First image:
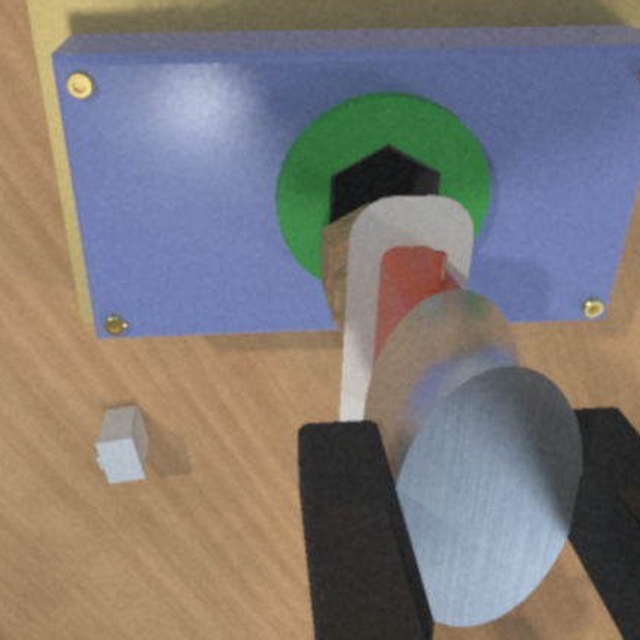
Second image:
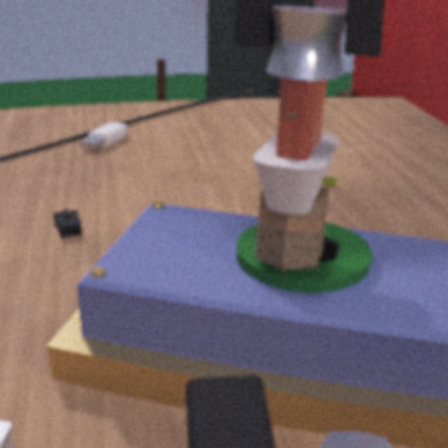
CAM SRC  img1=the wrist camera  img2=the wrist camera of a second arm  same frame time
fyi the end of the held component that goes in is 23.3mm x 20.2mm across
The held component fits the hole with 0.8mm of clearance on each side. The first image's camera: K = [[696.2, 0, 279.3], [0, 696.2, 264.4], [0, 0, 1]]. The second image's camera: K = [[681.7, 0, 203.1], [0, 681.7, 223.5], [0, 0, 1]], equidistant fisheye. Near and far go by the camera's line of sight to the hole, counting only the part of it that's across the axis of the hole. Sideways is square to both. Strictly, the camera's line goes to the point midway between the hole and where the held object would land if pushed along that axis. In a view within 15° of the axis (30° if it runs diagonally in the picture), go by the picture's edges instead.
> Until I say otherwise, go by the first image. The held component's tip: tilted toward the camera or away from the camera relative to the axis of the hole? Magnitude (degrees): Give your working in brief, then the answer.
If it were straight, the held component would be seen about 30° from end-on
It's seen about 25° from end-on
Its back end leans 30 - 25 = 5° toward the camera, so its tip points away from the camera
=> away, 5°

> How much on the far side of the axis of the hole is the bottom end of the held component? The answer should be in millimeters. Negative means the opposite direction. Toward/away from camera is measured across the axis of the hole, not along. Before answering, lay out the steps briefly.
The first image: tip at (365, 250), hole at (383, 203)
The second image: tip at (288, 256), hole at (304, 246)
Let g be the gap along the axis, d the offset away from the first image's camera, and s the offset to the right in the first image
s ≈ -7.7 mm
In the first image it looks 7.7 mm out along the axis: 0.45 g + 0.89 d + 0.05 s = 7.7
In the second image it looks -3.7 mm out along the axis: 0.9 g - 0.43 d + 0.13 s = -3.7
Solving: g = 1.1 mm, d = 8.5 mm
=> 8.5

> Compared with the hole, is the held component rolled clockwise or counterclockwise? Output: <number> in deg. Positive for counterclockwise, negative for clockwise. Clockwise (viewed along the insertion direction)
-1
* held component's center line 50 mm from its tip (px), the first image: (422, 374)
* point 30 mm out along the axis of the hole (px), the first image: (415, 272)
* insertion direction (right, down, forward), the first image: [-0.06, -0.49, 0.87]
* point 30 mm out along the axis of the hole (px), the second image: (311, 163)
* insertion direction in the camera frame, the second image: [-0.01, 0.91, 0.42]
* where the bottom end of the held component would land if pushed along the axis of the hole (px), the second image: (288, 259)
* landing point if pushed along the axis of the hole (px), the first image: (364, 248)

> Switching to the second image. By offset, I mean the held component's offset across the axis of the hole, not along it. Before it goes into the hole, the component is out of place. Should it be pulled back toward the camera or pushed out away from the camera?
Pushed out
